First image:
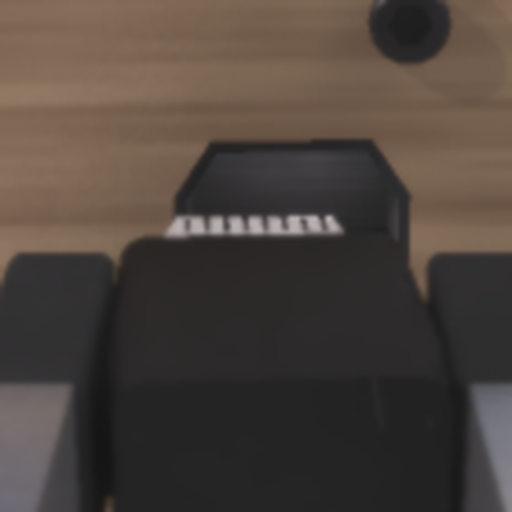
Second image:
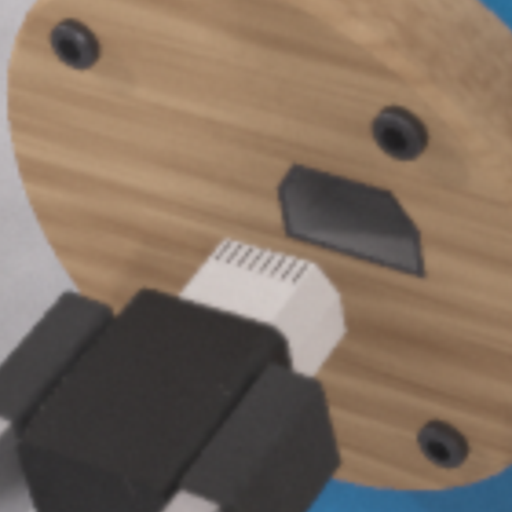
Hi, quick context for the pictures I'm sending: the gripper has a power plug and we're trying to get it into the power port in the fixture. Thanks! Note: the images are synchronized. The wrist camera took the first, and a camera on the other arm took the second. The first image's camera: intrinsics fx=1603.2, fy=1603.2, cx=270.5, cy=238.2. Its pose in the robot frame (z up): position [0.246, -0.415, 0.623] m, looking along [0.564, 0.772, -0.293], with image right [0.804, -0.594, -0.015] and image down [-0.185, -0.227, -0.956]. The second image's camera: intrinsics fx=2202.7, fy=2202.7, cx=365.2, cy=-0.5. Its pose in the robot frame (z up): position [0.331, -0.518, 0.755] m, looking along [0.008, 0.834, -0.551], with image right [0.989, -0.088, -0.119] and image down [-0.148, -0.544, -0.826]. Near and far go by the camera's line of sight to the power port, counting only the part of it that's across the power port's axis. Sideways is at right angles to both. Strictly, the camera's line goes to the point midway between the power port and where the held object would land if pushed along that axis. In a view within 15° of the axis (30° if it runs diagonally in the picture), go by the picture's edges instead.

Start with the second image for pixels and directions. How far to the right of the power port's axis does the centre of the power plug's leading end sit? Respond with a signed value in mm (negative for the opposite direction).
-1
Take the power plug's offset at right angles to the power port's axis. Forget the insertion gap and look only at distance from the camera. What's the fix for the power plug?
Move it toward the camera.
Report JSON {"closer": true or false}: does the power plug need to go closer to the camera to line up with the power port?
{"closer": true}
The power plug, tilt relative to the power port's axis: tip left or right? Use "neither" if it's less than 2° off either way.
Left
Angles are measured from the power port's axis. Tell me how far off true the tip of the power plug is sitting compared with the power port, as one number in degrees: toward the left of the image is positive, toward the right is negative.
3°
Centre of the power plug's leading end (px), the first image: [254, 275]
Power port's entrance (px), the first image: [292, 211]
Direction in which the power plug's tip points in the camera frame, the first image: [-0.05, -0.31, 0.95]
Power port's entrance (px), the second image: [348, 217]
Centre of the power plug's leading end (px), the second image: [276, 281]
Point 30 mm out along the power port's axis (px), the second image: [210, 373]
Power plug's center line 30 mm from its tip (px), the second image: [142, 454]
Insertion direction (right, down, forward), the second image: [0.52, -0.53, 0.68]
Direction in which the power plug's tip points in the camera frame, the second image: [0.47, -0.55, 0.69]
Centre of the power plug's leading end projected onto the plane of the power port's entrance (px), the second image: [328, 223]
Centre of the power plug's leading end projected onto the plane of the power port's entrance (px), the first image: [256, 233]
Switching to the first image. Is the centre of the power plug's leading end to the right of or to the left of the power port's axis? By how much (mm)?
Left, 3 mm
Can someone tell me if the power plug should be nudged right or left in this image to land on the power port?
It should be nudged right.
